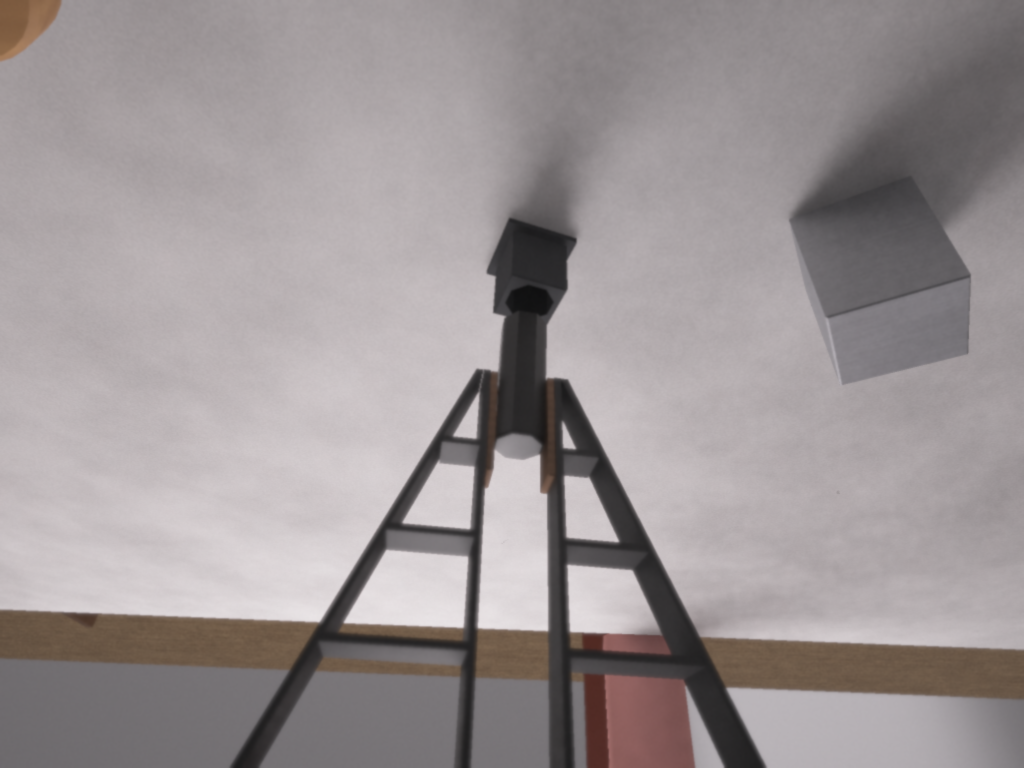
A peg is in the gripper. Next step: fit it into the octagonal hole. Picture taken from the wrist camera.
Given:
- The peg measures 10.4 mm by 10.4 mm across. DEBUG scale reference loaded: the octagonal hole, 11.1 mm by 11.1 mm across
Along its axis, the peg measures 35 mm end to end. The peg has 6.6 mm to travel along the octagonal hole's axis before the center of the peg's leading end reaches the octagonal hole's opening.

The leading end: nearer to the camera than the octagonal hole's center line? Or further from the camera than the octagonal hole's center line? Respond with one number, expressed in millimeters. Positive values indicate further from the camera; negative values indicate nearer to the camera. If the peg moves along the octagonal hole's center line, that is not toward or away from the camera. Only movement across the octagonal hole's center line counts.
1.2

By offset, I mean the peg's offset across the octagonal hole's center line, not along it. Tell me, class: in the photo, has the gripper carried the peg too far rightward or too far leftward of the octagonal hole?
It has carried it too far leftward.

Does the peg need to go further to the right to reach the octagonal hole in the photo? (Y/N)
Y
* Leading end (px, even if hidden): [524, 325]
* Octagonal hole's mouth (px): [529, 302]
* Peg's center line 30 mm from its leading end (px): [519, 428]
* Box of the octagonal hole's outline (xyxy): [505, 285, 552, 319]
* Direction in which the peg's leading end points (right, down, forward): [0.05, -0.78, 0.63]
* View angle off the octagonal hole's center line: 45°
